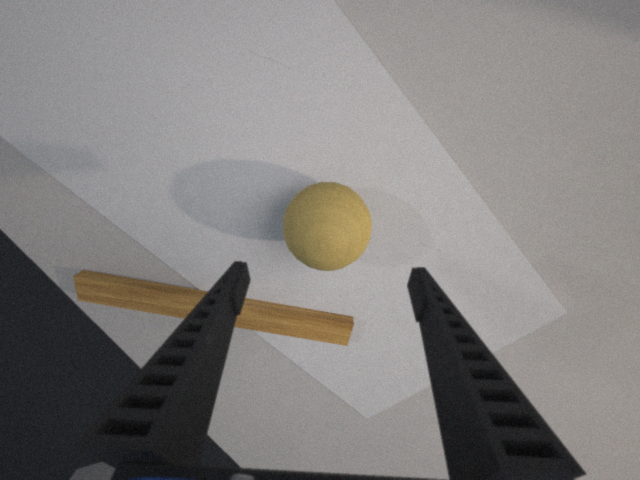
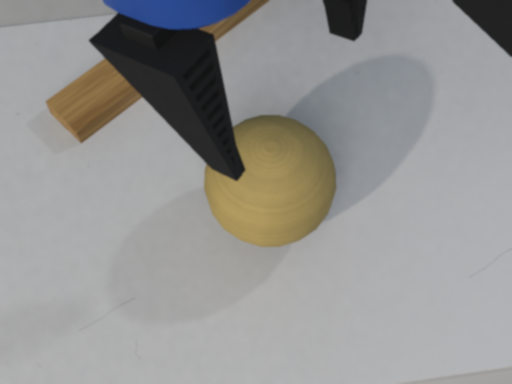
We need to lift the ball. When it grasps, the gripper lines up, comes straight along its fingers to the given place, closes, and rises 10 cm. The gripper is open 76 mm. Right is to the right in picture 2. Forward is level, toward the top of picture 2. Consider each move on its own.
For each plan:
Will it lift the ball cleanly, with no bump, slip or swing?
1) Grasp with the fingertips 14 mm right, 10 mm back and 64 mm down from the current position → No
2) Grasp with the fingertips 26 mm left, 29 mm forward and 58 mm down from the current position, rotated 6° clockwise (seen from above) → No
